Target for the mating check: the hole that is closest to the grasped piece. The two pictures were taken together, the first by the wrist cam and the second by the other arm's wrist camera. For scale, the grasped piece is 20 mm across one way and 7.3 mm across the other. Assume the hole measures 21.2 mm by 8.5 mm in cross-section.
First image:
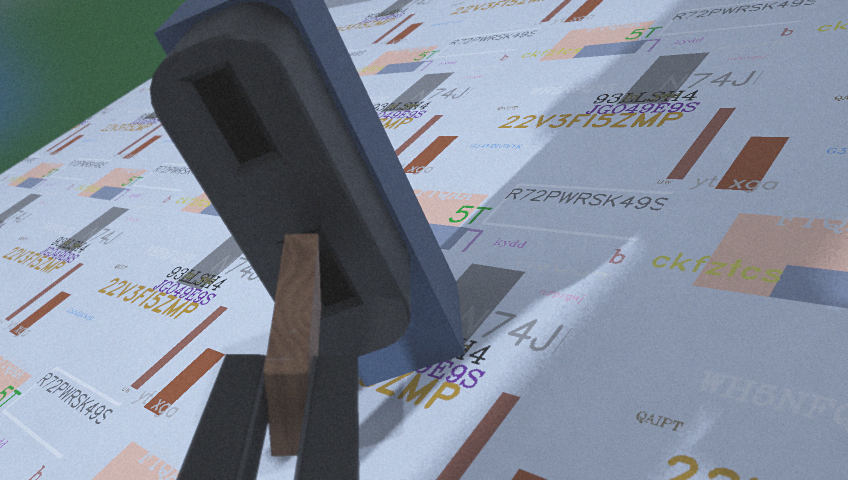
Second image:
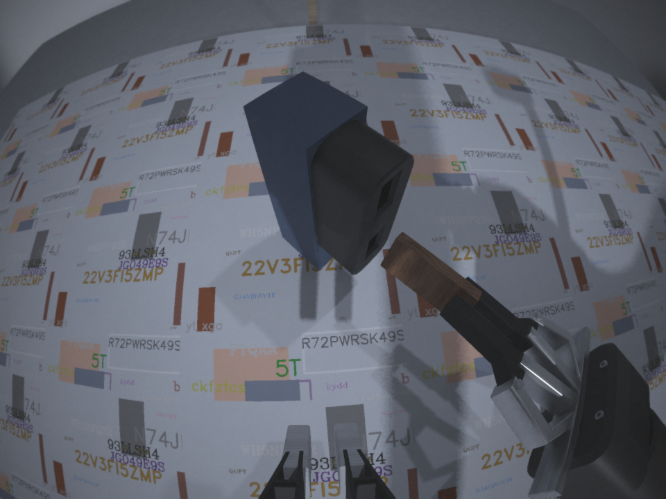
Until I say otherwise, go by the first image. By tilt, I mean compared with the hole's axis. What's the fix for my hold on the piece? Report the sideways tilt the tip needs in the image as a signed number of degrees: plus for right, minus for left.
3°
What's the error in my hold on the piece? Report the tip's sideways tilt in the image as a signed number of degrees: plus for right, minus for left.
-3°
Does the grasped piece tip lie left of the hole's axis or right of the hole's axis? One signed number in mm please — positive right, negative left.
-4
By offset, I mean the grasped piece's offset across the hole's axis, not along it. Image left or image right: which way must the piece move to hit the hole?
Image right
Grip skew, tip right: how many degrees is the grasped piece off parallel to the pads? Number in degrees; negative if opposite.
-3
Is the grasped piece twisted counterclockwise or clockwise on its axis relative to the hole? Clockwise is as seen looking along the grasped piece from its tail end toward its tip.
Clockwise
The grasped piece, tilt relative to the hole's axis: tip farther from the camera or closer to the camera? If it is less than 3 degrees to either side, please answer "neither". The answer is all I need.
neither
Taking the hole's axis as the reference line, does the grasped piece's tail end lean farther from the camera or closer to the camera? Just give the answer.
Closer
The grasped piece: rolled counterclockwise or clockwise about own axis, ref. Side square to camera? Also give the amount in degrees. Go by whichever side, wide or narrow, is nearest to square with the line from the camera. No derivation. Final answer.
7 degrees counterclockwise
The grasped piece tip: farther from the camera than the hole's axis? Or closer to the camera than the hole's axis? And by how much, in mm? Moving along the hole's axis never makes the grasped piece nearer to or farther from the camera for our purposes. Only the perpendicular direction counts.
7 mm closer
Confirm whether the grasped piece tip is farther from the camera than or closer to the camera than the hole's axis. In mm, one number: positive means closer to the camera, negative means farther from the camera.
7
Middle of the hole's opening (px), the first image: (320, 274)
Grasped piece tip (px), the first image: (303, 270)
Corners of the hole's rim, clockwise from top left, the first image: (285, 246), (317, 235), (354, 301), (324, 311)
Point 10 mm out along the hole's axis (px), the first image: (317, 298)
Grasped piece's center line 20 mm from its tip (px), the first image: (298, 321)
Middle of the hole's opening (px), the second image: (374, 243)
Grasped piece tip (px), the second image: (390, 248)
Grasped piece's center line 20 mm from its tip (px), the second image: (423, 273)
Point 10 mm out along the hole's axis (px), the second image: (388, 256)
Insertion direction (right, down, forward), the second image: [-0.72, -0.64, 0.27]
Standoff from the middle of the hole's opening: 9 mm
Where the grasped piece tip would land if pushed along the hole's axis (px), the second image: (376, 236)
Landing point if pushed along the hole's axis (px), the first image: (307, 249)
